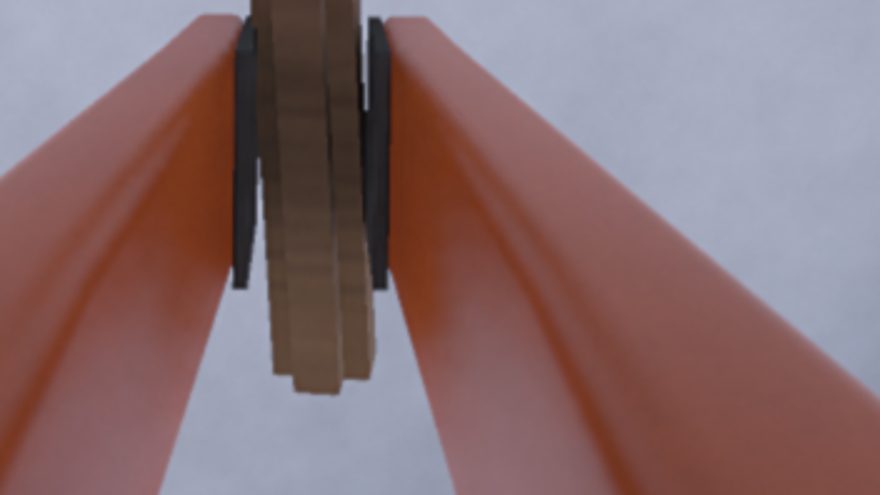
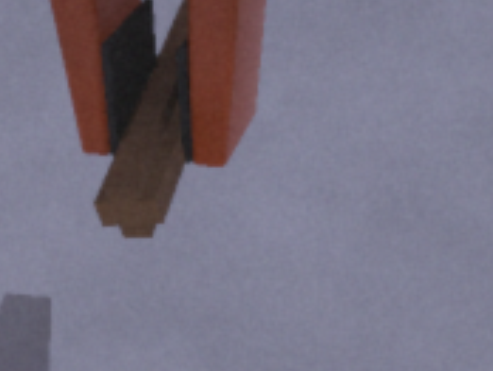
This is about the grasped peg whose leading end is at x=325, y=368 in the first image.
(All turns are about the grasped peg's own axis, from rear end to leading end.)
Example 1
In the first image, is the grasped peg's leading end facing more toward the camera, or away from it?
Away
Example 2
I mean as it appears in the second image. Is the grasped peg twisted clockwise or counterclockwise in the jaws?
Counterclockwise
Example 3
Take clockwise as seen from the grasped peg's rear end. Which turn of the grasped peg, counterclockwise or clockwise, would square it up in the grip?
Counterclockwise
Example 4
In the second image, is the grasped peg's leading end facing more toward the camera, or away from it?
Toward
